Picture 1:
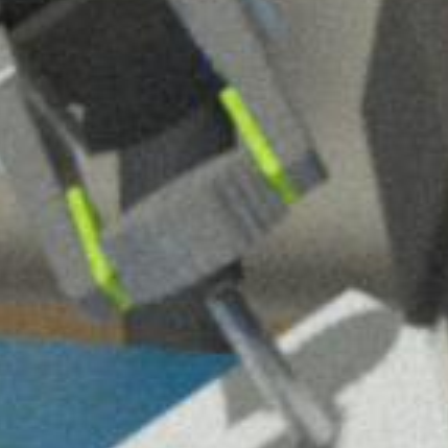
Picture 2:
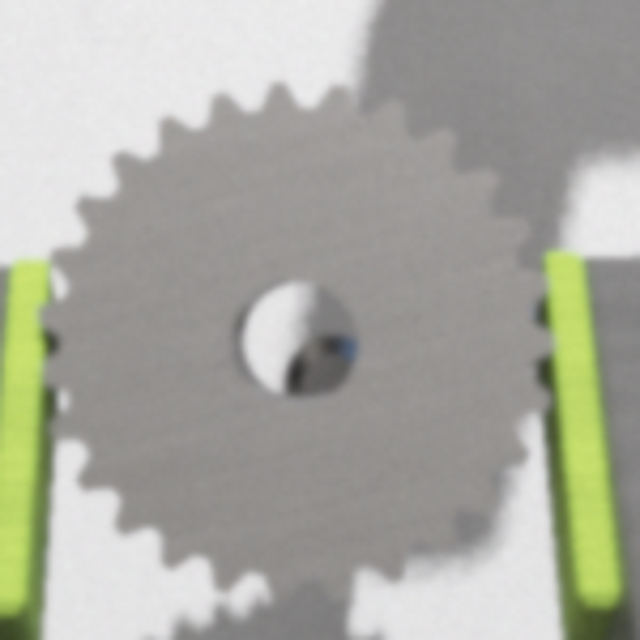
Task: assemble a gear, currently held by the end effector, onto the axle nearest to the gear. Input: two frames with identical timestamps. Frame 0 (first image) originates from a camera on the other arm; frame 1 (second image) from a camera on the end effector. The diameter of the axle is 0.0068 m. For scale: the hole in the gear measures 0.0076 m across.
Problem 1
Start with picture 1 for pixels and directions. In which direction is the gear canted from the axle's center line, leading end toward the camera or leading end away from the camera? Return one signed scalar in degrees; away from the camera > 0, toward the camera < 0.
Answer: -2
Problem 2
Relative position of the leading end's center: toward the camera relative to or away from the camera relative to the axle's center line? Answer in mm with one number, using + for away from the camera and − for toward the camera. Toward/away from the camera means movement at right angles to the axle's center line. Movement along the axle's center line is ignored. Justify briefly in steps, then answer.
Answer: Leading end at (210, 255), axle at (219, 287)
Gap along the axis ≈ 6.1 mm
Pushed straight on, it lands at (229, 285)
Its miss has a component of 3.9 px toward the camera
Scale that way ≈ 1.28 px/mm
Offset = 3.9 / 1.28 = 3.0 mm
Final answer: -3.0
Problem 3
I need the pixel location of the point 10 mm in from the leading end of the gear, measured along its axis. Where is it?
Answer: (179, 204)
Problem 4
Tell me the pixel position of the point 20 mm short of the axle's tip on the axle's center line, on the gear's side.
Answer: (157, 189)
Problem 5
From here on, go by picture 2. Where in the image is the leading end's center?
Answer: (302, 340)
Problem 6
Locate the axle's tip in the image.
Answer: (332, 382)
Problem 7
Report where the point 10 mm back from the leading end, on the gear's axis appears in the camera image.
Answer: (296, 342)
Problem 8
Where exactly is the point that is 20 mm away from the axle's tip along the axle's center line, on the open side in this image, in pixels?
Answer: (331, 383)
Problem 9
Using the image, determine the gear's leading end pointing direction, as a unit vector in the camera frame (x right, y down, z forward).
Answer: [0.04, -0.02, 1.00]
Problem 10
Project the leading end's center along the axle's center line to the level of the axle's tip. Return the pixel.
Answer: (303, 342)
